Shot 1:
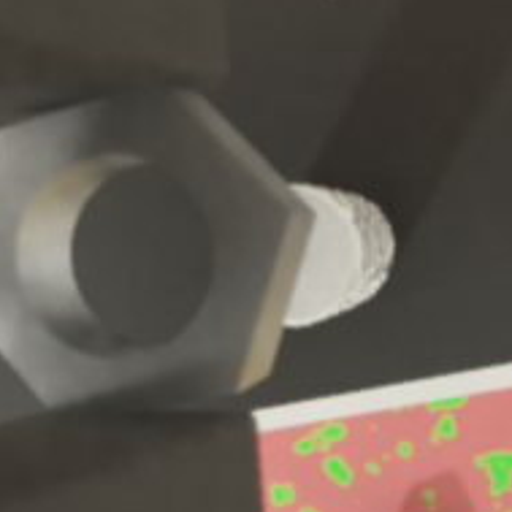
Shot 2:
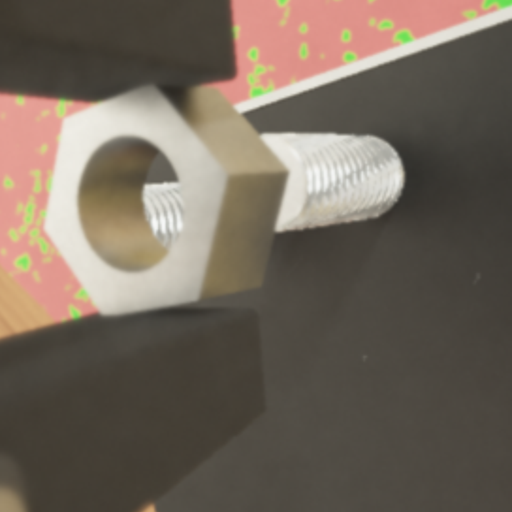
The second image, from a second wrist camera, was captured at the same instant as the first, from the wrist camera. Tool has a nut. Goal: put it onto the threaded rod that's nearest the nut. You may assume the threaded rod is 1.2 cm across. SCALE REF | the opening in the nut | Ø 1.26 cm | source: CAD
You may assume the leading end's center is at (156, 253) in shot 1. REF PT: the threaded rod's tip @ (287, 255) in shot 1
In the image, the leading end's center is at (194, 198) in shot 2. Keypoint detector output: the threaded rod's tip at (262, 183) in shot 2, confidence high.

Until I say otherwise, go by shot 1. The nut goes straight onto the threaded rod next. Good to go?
No. Shift the nut 5 mm right and 1 mm down in the image. Then guide it straight on.
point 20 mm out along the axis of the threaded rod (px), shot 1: (236, 262)
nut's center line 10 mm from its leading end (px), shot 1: (112, 257)
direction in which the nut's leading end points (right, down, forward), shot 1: [0.42, -0.03, 0.91]
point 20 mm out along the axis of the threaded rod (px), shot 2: (158, 191)
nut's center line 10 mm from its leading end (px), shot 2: (128, 203)
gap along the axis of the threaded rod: 21 mm
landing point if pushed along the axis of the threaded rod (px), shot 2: (302, 189)
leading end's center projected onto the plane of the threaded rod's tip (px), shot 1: (224, 248)
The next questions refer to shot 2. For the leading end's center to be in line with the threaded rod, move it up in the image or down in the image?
up
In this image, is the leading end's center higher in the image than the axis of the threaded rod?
no
